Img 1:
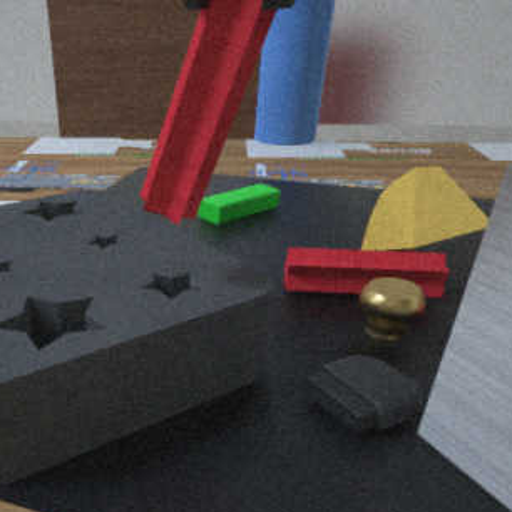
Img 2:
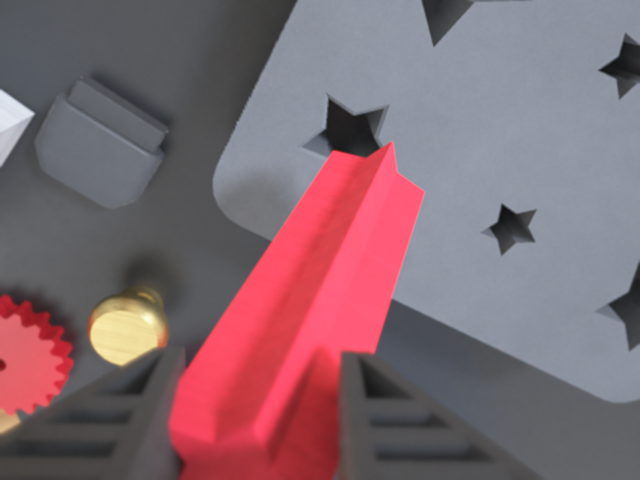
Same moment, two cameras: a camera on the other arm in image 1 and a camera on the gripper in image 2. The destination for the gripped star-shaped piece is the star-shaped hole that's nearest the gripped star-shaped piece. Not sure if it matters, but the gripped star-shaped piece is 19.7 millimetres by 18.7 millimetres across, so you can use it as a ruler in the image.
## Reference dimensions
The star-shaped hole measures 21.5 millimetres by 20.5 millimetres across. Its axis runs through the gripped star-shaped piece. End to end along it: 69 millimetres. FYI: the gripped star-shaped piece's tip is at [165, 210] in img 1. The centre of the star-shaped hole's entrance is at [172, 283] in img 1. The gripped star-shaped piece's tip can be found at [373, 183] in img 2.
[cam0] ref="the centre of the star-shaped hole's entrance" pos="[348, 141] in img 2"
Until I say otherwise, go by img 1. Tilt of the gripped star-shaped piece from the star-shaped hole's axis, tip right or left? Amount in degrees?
19.5 degrees left

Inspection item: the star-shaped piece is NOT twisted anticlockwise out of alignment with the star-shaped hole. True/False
False

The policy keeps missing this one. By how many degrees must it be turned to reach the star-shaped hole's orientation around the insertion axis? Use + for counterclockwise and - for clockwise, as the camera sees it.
-26.9°

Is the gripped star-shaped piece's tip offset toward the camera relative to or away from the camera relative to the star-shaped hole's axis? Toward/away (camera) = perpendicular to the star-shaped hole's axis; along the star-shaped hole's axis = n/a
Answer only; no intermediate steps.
Away

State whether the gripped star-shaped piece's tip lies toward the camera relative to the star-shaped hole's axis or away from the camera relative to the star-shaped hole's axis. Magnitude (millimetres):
3.1 mm away

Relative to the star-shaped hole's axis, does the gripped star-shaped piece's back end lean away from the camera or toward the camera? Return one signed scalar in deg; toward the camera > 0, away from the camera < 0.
0.9
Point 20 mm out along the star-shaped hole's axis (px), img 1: [172, 226]
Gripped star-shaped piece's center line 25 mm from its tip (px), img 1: [193, 133]
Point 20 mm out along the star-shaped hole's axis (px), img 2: [354, 168]
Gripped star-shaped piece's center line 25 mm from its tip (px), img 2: [340, 251]
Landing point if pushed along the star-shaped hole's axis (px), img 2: [363, 148]
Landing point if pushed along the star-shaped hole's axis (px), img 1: [165, 279]
